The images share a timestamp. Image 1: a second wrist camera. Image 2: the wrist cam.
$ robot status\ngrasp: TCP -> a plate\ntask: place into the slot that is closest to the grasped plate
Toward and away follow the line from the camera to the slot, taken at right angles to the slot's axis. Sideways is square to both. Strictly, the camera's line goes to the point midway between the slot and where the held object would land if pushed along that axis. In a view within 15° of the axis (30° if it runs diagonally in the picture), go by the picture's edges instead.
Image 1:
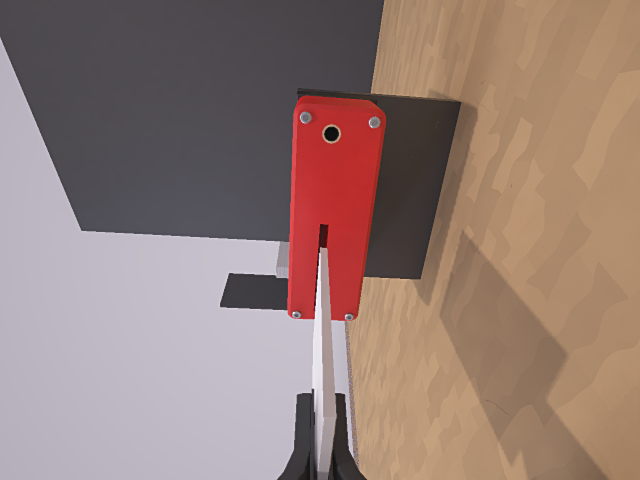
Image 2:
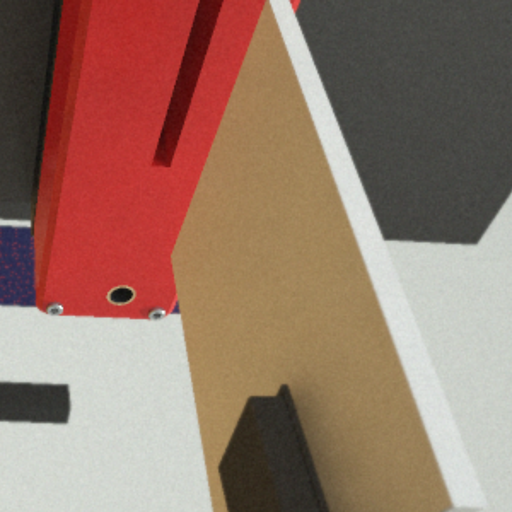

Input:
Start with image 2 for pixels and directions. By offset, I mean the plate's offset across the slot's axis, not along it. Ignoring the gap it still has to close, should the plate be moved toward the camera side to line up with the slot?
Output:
Yes
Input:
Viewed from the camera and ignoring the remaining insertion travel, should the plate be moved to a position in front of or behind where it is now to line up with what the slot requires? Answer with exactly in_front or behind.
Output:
in_front
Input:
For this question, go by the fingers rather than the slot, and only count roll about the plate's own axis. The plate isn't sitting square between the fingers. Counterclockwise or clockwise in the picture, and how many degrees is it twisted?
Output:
Clockwise, 4°
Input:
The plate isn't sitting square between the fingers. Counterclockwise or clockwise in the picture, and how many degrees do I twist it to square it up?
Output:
Counterclockwise, 4°
